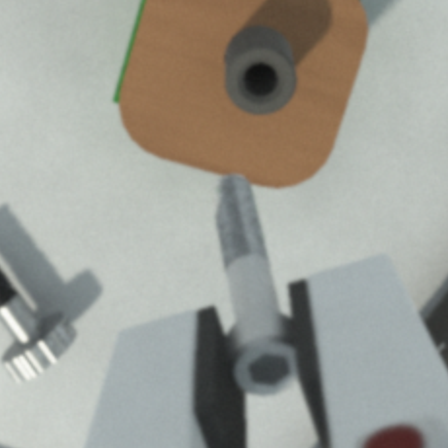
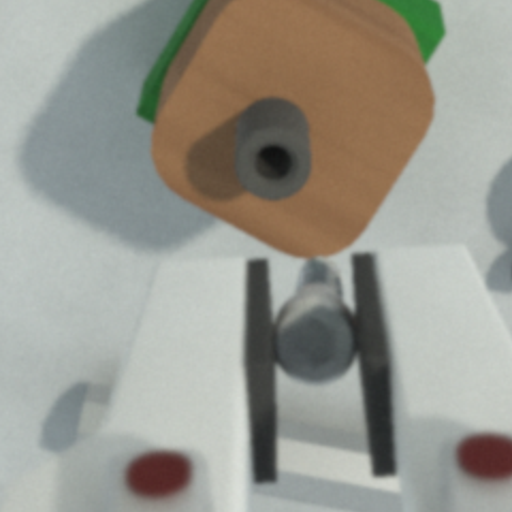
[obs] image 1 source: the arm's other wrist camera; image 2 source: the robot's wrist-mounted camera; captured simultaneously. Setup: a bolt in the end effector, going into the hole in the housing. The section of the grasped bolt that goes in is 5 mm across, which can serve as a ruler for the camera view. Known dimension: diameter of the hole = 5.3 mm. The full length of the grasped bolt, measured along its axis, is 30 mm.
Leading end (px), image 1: [231, 190]
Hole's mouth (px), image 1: [260, 81]
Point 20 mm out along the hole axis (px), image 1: [265, 124]
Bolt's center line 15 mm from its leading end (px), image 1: [248, 272]
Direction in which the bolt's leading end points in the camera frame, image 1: [-0.10, -0.42, 0.90]
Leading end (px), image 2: [320, 278]
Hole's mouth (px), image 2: [273, 165]
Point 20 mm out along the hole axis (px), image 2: [273, 227]
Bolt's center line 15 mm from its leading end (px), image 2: [317, 307]
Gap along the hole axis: 36.4 mm
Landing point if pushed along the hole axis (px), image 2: [310, 154]
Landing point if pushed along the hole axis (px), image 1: [229, 99]

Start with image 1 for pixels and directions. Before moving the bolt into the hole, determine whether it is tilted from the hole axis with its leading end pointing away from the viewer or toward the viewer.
Toward

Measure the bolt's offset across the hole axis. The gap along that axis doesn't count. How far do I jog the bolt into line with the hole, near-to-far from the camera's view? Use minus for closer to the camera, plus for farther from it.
-2.5 mm

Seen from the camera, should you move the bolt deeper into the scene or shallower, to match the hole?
Shallower

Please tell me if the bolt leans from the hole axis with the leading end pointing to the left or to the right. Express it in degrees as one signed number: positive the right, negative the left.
-6

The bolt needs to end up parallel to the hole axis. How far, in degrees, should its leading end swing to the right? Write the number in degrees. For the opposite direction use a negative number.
6

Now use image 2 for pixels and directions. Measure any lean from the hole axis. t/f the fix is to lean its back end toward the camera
false
